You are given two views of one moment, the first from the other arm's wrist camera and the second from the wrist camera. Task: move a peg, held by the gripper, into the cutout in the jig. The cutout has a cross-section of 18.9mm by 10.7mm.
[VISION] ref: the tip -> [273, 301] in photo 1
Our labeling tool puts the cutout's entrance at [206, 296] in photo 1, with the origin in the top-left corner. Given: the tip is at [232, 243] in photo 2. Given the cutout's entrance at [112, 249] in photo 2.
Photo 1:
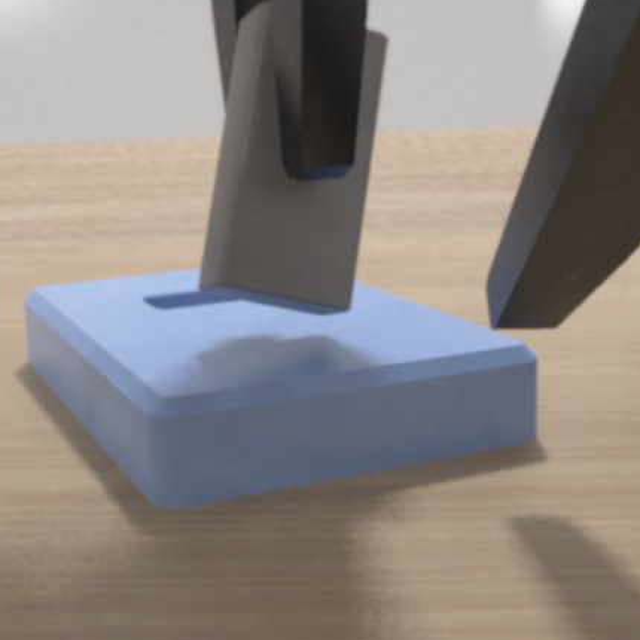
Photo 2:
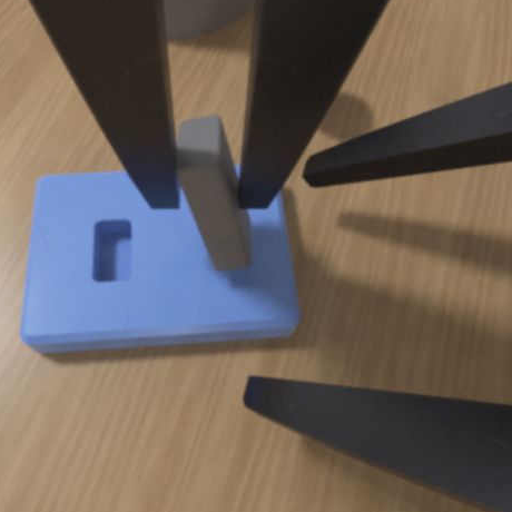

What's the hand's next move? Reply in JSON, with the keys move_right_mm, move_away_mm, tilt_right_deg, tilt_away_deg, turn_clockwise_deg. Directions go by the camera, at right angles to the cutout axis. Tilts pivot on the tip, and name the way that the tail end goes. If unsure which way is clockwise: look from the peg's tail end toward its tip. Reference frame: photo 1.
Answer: {"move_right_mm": -9.6, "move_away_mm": 33.0, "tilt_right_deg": -11, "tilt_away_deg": -19, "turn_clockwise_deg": -4}

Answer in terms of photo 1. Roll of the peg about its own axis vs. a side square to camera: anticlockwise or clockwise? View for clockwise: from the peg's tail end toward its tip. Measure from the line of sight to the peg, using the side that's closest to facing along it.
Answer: Anticlockwise

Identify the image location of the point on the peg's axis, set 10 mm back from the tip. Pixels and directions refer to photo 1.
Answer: [284, 227]

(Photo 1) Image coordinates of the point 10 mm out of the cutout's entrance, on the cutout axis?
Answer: [203, 234]

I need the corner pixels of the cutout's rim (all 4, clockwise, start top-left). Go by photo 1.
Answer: [139, 297], [248, 284], [274, 296], [159, 310]

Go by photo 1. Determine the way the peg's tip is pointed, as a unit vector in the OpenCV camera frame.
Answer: [-0.15, 0.98, -0.15]

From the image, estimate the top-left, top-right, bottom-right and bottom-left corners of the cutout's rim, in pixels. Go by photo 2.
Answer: [95, 220], [131, 218], [131, 279], [92, 282]

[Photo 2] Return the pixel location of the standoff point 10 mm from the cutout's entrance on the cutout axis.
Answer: [107, 235]

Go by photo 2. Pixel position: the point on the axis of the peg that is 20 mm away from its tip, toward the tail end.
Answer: [215, 193]

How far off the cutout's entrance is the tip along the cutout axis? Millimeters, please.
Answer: 6 mm

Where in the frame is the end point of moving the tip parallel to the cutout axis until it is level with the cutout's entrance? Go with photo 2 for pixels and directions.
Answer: [231, 251]

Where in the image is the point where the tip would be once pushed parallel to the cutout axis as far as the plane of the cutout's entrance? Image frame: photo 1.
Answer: [274, 346]
